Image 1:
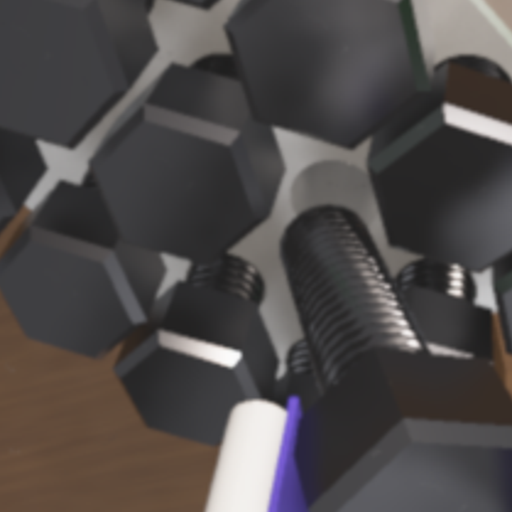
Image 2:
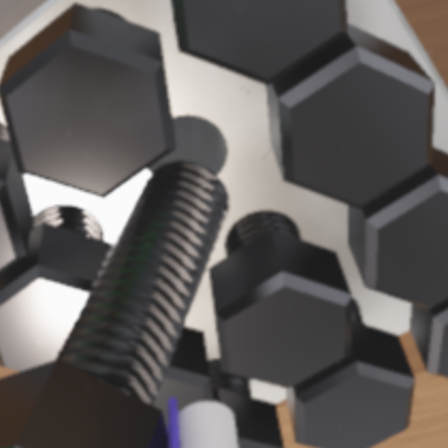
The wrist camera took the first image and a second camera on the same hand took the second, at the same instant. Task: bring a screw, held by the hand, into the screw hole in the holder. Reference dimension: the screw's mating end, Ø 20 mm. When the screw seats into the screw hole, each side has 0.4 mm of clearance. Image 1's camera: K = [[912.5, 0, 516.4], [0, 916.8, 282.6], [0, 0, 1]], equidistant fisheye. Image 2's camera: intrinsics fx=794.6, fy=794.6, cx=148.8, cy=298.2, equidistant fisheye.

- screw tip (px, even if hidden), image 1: (324, 244)
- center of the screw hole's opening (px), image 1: (334, 199)
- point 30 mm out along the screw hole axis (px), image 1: (314, 281)
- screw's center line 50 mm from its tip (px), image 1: (378, 378)
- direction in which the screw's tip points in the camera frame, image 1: [-0.35, -0.47, 0.81]
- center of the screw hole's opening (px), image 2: (185, 152)
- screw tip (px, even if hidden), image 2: (188, 194)
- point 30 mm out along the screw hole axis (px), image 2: (194, 218)
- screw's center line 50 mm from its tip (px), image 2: (114, 358)
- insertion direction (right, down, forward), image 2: [-0.03, -0.62, 0.78]
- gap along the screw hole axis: 18.4 mm
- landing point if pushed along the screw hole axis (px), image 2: (183, 155)
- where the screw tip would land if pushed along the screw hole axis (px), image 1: (336, 196)
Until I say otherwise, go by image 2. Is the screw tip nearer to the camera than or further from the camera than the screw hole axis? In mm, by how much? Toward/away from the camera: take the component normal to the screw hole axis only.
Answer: further, 0.7 mm
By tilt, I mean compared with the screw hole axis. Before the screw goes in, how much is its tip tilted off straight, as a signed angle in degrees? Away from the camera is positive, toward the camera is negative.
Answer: -5°
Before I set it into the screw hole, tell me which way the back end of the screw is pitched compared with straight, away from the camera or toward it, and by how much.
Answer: Away from the camera by 5°
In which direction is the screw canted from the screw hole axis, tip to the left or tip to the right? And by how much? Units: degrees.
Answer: right, 20°
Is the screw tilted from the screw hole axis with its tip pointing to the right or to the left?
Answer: right
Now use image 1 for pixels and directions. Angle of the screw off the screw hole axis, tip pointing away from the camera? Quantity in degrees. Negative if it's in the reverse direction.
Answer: 14
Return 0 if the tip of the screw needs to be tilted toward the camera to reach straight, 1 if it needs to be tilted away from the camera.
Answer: 0
